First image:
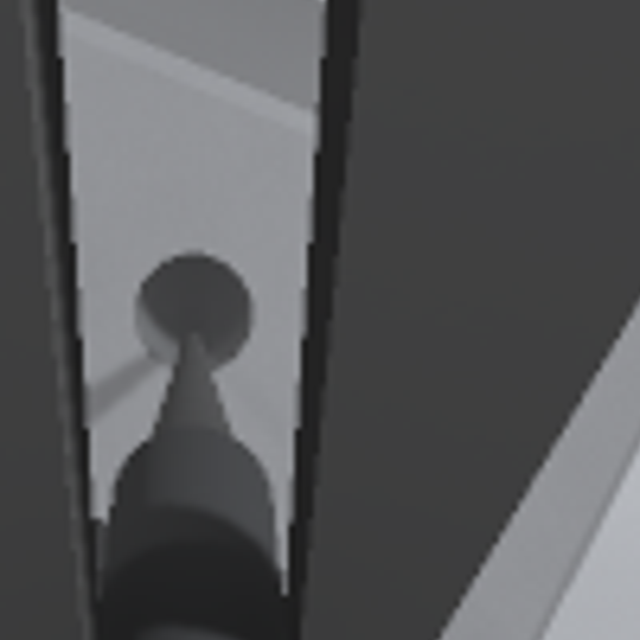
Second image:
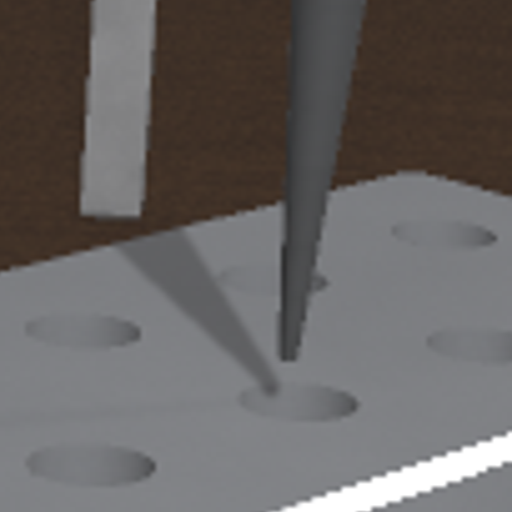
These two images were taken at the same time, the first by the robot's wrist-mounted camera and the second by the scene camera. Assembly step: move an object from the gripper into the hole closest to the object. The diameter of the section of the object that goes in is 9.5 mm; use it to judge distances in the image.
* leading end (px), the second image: (287, 358)
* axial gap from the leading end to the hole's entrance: 4.1 mm
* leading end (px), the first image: (191, 341)
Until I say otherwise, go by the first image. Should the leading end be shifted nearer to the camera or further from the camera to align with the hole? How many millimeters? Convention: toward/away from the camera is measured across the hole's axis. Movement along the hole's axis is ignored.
1.5 mm nearer
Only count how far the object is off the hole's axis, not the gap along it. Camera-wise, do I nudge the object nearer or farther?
nearer
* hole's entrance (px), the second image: (298, 401)
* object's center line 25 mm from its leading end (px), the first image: (191, 409)
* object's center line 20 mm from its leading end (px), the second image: (310, 160)
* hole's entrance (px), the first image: (193, 314)
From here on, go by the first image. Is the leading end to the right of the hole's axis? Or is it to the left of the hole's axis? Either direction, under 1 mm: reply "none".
none
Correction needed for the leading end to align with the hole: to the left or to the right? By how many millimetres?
0.1 mm right
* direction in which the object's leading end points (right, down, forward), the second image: [-0.12, 0.98, 0.14]
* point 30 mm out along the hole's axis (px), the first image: (190, 409)
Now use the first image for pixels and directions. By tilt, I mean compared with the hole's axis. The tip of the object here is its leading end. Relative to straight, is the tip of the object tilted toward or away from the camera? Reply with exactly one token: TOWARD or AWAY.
AWAY
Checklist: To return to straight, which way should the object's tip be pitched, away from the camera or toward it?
The tip should be pitched 3° toward the camera.
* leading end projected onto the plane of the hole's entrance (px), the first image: (192, 329)
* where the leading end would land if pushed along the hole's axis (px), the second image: (284, 399)
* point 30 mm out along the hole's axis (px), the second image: (319, 101)
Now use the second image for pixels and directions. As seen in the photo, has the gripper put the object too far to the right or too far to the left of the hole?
It has put it too far to the left.
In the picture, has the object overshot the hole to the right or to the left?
It has overshot to the left.
